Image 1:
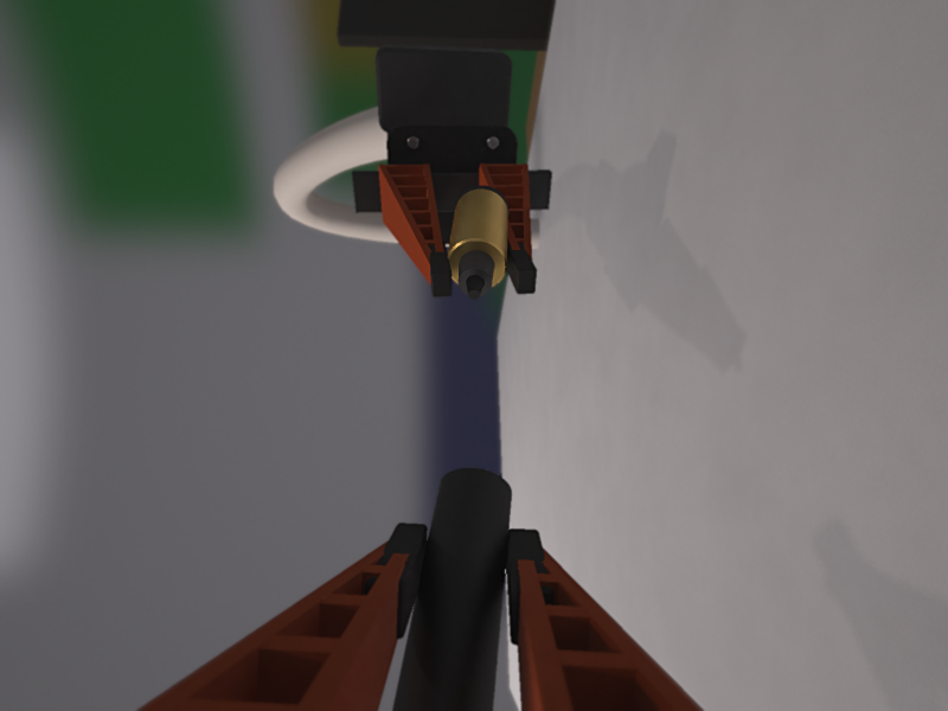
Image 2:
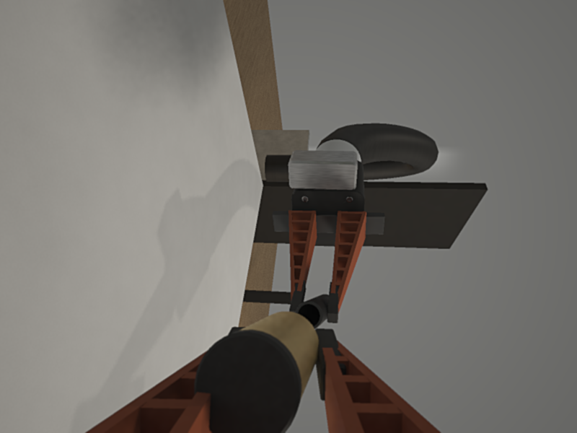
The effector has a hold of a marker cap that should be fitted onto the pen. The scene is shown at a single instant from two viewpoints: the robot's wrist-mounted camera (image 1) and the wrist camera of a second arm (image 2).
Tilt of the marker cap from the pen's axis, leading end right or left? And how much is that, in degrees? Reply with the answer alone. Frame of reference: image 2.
4° left

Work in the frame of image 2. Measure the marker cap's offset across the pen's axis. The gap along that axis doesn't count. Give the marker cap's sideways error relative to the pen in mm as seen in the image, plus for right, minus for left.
-3.9 mm

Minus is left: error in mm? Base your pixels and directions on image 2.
-3.9 mm

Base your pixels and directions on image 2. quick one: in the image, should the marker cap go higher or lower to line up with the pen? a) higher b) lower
a

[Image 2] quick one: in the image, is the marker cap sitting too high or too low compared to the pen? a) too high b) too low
b
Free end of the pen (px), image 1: [474, 294]
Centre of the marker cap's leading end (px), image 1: [475, 489]
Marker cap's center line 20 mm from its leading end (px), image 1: [461, 587]
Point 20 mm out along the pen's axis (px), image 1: [469, 341]
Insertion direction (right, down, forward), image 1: [0.04, -0.68, 0.73]
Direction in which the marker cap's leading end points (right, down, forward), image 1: [0.11, -0.67, 0.73]
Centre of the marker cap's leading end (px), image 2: [308, 315]
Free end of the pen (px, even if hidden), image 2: [295, 335]
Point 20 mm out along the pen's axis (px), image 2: [304, 325]
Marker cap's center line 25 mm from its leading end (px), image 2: [317, 310]
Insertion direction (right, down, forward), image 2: [-0.18, -0.16, -0.97]
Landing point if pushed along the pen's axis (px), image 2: [283, 339]
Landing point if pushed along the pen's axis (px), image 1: [487, 299]

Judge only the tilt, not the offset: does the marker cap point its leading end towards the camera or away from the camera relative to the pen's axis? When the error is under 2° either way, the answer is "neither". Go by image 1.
neither

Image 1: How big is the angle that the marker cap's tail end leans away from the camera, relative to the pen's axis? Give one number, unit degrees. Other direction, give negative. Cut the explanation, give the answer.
0
